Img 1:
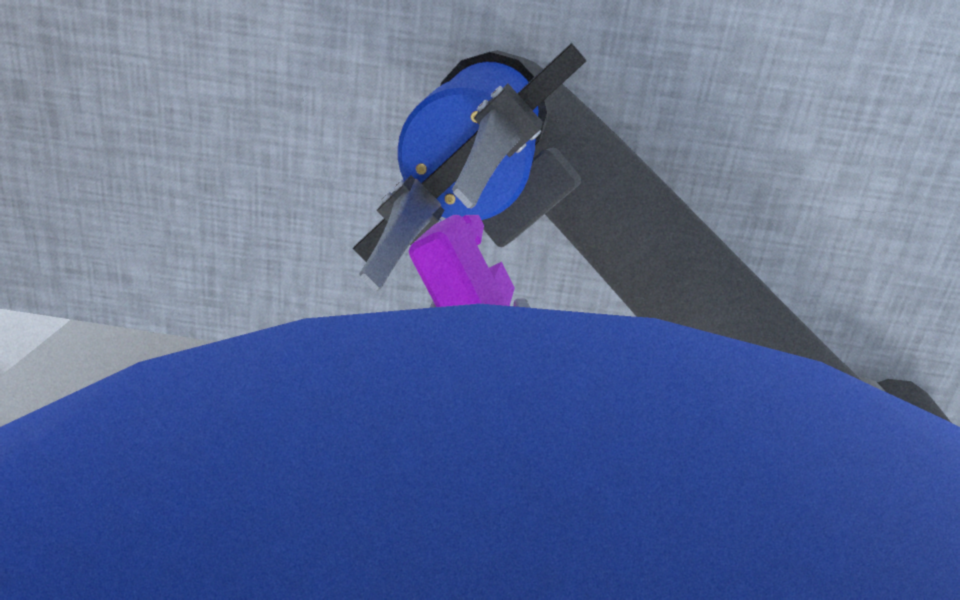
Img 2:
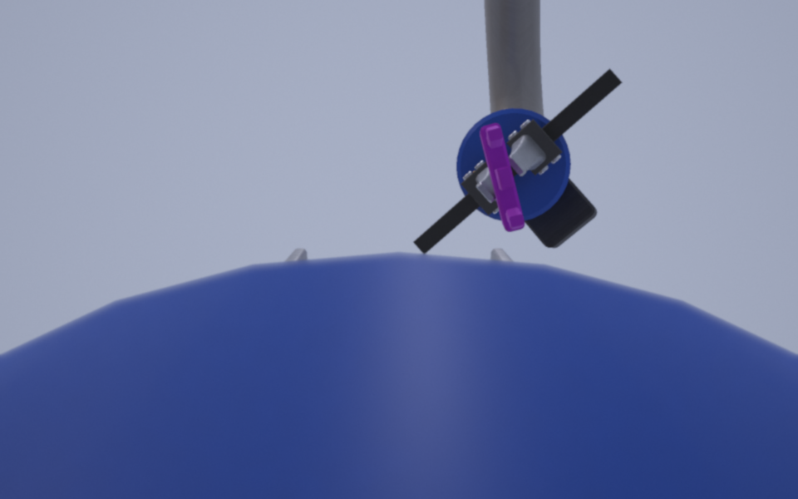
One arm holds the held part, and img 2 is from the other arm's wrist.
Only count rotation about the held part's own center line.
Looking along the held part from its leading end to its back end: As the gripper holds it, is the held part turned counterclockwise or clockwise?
Clockwise
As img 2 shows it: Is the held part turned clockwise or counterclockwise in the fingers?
Clockwise
